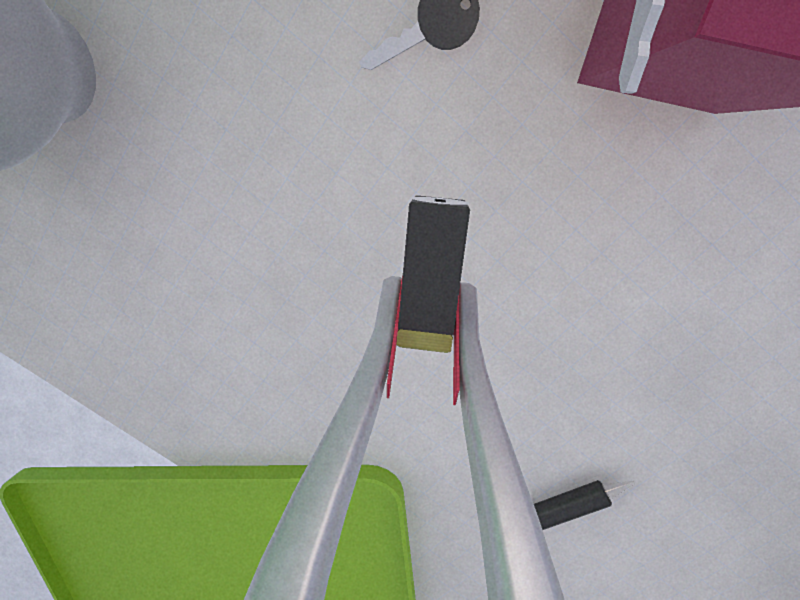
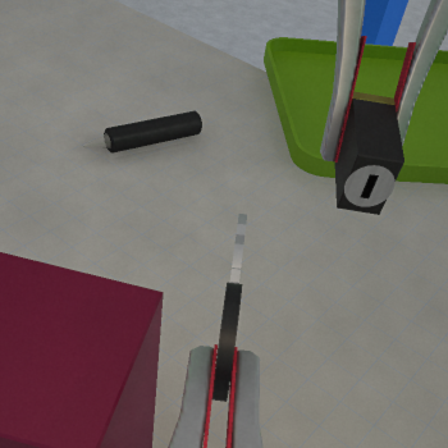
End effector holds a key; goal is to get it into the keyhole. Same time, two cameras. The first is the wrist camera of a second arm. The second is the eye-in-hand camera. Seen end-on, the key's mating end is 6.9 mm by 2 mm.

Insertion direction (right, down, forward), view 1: [-0.08, 0.94, 0.32]
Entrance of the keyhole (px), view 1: [440, 200]
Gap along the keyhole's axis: 23.4 mm
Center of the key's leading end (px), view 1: [628, 92]
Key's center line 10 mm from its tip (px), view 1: [642, 31]
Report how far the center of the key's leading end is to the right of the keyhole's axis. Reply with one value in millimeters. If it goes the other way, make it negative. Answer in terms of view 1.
+32.8
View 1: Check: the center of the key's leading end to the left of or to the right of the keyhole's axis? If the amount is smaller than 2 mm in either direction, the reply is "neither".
Right
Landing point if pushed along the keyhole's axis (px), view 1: [599, 216]
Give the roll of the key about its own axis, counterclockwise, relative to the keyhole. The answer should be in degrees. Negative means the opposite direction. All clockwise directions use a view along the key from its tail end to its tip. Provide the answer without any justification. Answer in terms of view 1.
+4
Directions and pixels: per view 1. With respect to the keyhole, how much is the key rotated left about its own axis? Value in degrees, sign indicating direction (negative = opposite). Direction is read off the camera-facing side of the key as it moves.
-4
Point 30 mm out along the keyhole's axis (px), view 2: [377, 265]
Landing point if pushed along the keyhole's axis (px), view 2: [248, 159]
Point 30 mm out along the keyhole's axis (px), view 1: [457, 43]
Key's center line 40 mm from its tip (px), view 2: [225, 349]
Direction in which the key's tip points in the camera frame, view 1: [-0.10, 0.95, 0.31]
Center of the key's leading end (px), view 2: [242, 217]
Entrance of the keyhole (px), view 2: [369, 186]
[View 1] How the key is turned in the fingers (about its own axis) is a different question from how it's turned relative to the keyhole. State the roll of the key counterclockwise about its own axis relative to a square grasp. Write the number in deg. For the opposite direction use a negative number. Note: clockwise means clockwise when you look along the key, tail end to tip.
0
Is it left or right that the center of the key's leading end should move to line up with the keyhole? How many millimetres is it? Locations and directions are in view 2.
Right, 31.2 mm
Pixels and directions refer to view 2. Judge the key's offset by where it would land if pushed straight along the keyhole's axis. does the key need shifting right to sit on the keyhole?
yes
